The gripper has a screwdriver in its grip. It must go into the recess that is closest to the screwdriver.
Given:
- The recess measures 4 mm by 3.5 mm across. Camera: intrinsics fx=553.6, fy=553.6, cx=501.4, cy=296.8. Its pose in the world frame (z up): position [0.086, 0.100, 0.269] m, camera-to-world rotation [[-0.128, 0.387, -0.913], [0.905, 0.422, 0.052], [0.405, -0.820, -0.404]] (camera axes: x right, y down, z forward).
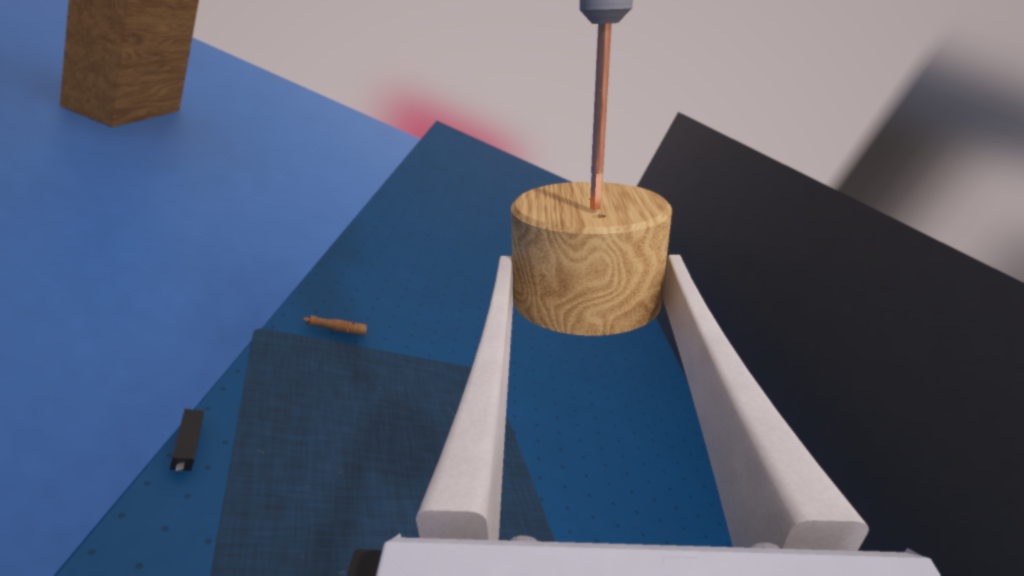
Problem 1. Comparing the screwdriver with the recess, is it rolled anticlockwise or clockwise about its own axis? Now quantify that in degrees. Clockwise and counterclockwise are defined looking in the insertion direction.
Hard to tell from this view: somewhere between 37° clockwise and 2° anticlockwise. I'd look again from closer, or from another side.
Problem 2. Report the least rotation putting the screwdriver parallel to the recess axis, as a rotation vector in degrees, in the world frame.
[0, -1, 0]
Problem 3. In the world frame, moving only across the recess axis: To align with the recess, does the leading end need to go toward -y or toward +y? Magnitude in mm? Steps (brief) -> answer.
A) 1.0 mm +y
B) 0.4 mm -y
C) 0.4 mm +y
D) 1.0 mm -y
Move to the right ≈ 1.1 mm, along [0.04, 0.90, 0.43]
Move further from the camera ≈ -2.5 mm, along [-1.00, 0.01, 0.08]
y: 1.1 × 0.9 + -2.5 × 0.01 = 1.0 mm
Final answer: A
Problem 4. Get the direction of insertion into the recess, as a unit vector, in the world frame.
[-0.07, 0.43, -0.90]
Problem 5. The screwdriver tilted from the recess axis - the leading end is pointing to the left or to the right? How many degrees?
0°
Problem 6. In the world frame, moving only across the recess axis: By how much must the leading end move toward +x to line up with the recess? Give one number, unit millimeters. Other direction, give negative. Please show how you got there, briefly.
Move to the right ≈ 1.1 mm, along [0.04, 0.90, 0.43]
Move further from the camera ≈ -2.5 mm, along [-1.00, 0.01, 0.08]
x: 1.1 × 0.04 + -2.5 × -1.0 = 2.5 mm
Final answer: 2.5
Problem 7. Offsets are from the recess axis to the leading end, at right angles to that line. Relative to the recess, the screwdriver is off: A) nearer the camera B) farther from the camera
B
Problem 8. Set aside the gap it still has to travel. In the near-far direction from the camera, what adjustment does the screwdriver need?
Move it nearer the camera.
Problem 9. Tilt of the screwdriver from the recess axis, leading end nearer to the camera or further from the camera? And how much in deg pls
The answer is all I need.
1° further
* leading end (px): [595, 208]
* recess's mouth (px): [598, 215]
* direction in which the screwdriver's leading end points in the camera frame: [0.03, 0.88, 0.47]
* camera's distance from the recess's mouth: 15.5 cm
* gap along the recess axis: 1.3 mm
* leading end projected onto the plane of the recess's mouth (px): [595, 212]
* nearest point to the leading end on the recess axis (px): [599, 211]
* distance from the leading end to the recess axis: 2.7 mm
